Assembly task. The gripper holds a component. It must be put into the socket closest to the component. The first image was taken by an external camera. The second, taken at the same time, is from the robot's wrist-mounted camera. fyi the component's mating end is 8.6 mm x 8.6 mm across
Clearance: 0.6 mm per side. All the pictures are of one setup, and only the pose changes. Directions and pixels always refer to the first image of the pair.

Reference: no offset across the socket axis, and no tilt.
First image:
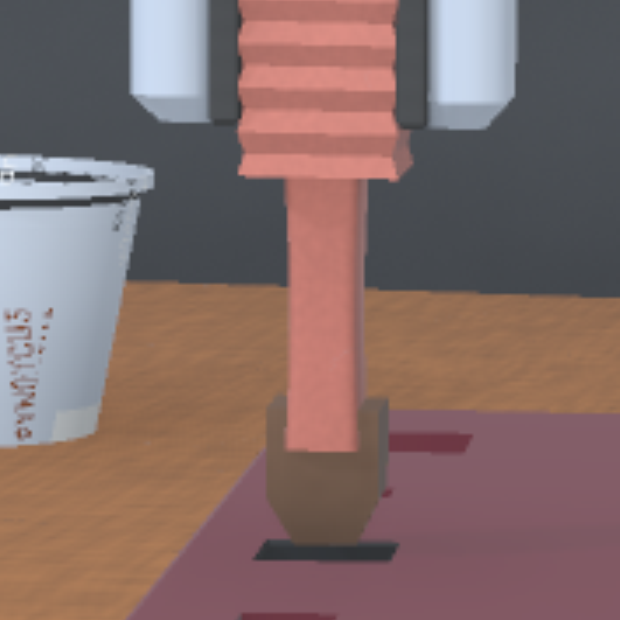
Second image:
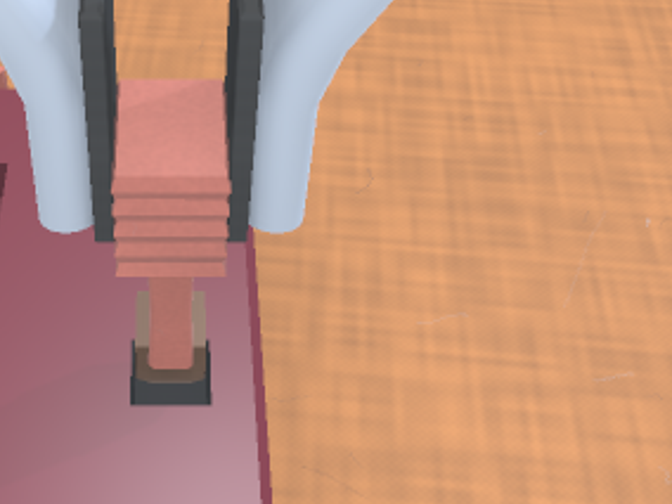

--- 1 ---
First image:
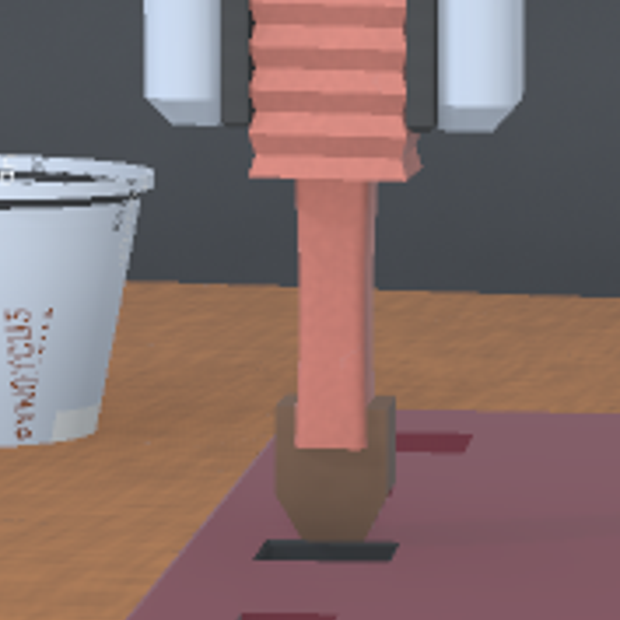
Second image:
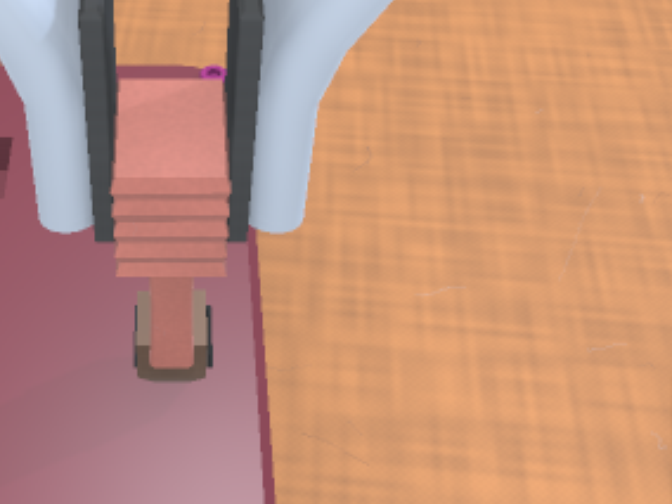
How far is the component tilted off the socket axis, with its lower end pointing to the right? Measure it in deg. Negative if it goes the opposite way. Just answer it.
0
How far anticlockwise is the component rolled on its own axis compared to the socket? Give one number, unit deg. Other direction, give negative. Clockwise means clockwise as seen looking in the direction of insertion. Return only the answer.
0
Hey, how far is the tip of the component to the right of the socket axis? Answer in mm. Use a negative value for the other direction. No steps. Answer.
1
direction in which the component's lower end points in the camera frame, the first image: [-0.03, 0.97, 0.24]
